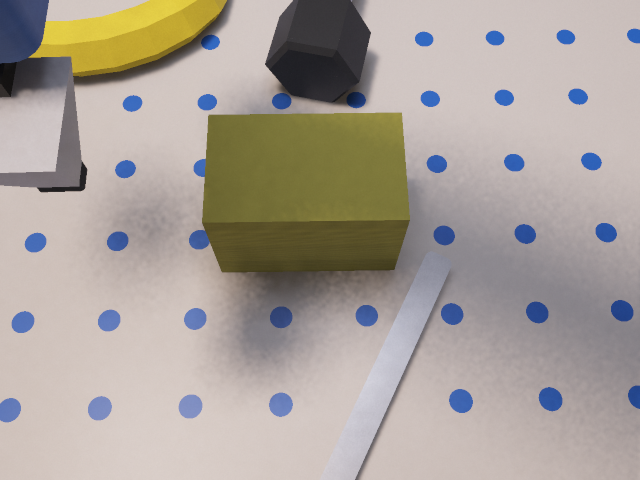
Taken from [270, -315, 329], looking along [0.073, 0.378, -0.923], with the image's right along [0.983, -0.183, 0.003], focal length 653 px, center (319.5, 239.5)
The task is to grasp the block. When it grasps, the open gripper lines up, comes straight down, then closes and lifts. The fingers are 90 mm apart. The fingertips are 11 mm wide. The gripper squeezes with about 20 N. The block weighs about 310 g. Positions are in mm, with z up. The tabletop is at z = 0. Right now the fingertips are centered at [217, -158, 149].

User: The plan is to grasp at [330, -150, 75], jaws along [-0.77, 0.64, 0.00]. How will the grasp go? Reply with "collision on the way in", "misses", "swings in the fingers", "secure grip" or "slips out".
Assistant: misses
